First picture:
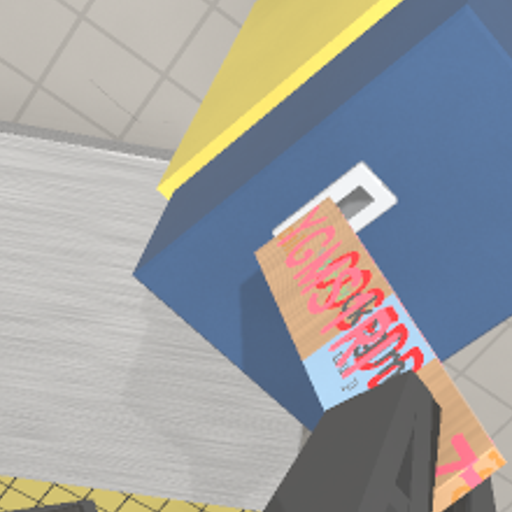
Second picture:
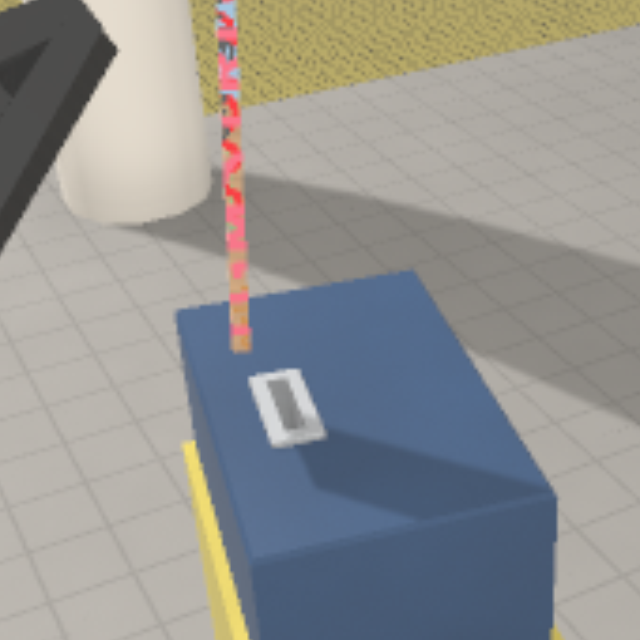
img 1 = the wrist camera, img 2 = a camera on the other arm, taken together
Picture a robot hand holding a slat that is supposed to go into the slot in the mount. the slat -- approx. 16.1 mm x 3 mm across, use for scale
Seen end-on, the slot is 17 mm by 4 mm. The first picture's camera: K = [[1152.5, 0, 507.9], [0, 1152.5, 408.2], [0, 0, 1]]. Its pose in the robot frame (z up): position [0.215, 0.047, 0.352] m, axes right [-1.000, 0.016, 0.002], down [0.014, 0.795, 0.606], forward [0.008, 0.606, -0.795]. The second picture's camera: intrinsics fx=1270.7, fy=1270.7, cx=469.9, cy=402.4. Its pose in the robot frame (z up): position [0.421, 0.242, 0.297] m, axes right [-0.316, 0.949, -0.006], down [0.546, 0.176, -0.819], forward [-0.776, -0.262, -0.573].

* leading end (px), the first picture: (296,230)
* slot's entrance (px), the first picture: (333,218)
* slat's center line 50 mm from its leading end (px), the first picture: (367,358)
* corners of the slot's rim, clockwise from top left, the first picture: (293,236), (360,184), (375,200), (308,251)
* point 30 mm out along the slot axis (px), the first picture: (312,305)
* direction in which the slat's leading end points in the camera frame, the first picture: [-0.34, -0.48, 0.81]
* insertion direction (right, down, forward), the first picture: [0.00, -0.61, 0.80]
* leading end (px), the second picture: (240,342)
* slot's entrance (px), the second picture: (285,403)
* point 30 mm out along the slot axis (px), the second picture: (270,260)
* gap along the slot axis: 14.6 mm
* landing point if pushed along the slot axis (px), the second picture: (249,409)
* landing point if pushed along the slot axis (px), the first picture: (308,191)
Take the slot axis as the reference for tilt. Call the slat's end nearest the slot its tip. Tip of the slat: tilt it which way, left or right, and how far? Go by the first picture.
16° to the right
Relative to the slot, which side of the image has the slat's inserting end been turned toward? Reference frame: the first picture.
Left
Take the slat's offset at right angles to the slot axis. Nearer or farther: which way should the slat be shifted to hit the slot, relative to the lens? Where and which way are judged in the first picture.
Farther
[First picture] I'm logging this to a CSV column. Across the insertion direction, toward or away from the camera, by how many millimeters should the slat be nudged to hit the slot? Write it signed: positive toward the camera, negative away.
-3.8
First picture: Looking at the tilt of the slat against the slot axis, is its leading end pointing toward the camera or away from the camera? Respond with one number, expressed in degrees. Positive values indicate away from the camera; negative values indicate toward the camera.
13
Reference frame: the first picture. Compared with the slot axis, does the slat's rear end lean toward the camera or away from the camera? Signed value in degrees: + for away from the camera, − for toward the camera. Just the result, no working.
-13
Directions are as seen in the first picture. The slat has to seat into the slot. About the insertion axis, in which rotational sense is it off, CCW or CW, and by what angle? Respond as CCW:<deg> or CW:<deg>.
CW:8
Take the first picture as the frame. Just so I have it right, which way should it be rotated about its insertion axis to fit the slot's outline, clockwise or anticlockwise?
Anticlockwise
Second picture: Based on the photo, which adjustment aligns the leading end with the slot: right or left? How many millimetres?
right, 6.8 mm
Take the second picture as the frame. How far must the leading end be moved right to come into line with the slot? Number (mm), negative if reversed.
6.8
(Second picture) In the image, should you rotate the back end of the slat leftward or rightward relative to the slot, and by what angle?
Leftward, 4°
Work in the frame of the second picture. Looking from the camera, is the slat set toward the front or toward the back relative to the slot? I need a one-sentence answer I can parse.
It is set toward the front.
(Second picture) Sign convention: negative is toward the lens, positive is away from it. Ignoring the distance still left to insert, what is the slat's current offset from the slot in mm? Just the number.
-0.7
